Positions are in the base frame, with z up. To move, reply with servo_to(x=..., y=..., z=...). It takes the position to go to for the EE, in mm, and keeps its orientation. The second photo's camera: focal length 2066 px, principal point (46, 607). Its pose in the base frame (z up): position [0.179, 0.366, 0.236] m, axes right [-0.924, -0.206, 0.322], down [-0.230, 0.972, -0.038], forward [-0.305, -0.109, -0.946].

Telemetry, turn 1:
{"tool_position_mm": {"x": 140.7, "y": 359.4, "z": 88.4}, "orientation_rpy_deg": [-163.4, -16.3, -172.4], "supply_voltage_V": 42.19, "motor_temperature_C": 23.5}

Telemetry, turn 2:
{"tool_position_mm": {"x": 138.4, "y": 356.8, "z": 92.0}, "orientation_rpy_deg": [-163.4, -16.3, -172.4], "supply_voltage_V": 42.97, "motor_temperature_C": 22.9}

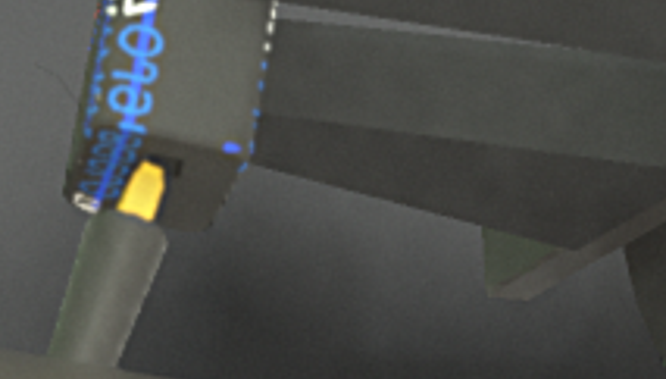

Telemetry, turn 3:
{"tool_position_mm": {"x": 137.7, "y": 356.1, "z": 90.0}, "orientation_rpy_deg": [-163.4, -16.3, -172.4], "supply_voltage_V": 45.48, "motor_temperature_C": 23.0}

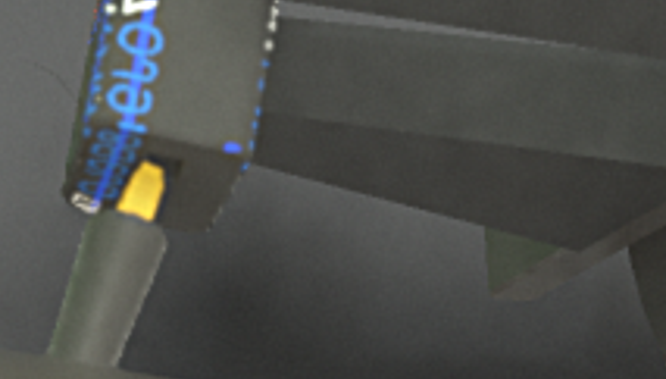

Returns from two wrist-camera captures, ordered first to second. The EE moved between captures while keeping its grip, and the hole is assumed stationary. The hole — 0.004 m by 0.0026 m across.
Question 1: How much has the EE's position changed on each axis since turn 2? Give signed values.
{"x": -0.7, "y": -0.7, "z": -2.0}
